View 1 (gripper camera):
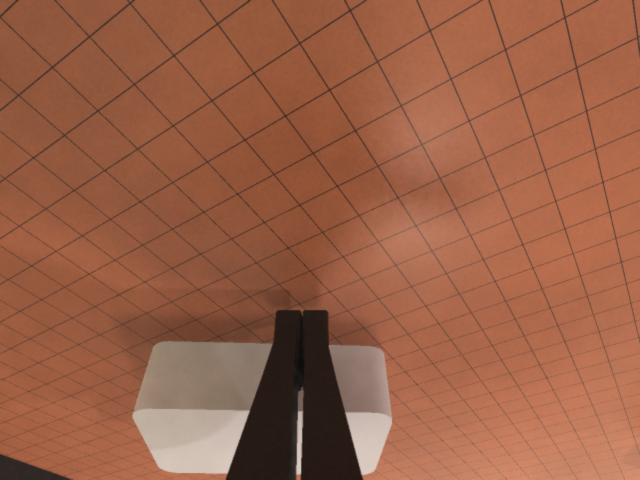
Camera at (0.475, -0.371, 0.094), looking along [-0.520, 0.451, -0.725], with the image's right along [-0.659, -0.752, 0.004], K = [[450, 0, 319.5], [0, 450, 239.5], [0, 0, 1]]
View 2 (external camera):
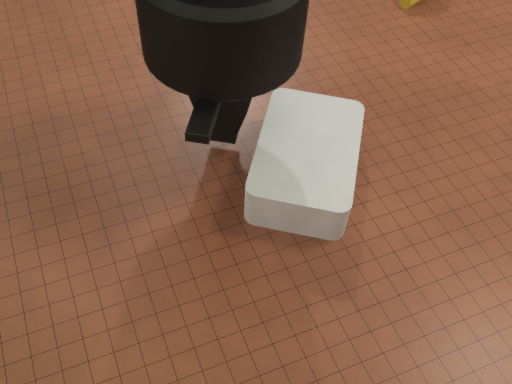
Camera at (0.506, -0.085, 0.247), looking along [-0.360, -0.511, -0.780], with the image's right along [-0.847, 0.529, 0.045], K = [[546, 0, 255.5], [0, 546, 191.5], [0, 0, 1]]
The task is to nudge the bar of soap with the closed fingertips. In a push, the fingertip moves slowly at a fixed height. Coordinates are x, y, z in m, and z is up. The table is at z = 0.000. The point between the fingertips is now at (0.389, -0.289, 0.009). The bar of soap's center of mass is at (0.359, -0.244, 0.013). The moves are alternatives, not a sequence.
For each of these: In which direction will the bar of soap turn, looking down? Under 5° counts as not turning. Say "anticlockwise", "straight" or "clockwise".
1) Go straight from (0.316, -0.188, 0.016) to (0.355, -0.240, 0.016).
straight
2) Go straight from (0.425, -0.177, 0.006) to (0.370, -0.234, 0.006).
straight
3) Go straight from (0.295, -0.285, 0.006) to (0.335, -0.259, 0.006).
straight
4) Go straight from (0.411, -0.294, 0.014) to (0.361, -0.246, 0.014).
straight
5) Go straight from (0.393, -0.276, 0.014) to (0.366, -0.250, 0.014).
straight
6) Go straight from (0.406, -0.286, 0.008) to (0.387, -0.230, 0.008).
anticlockwise
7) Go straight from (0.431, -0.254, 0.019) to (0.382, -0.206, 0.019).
anticlockwise
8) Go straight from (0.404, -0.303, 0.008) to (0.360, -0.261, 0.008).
clockwise
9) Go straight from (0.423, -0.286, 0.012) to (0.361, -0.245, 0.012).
straight
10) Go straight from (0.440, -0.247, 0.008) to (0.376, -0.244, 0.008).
anticlockwise
